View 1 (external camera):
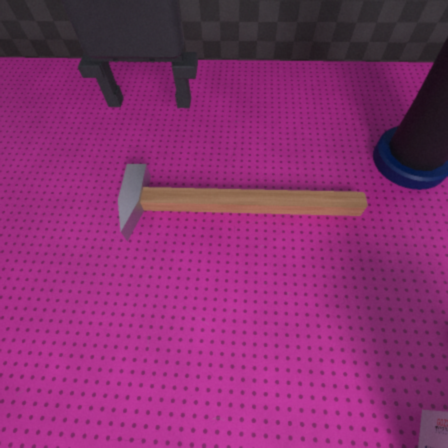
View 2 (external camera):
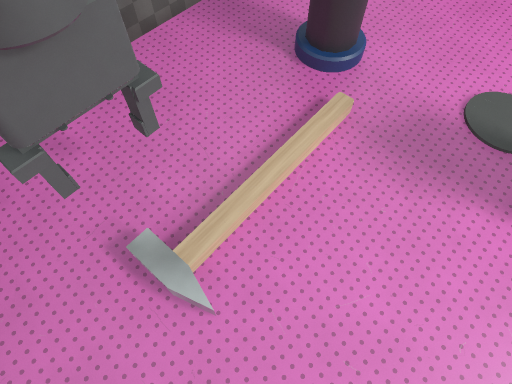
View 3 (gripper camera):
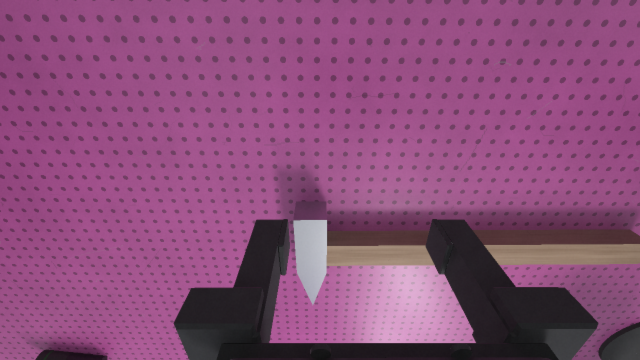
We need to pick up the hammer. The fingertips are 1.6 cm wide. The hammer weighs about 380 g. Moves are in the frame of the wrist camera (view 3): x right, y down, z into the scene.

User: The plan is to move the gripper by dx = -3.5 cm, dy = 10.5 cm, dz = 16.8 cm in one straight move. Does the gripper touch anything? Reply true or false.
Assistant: true

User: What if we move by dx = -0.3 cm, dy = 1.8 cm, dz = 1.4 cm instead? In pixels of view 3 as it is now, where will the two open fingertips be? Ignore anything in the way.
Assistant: (286, 264) and (411, 264)

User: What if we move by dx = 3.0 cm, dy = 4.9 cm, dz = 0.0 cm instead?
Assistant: (356, 342) and (495, 342)
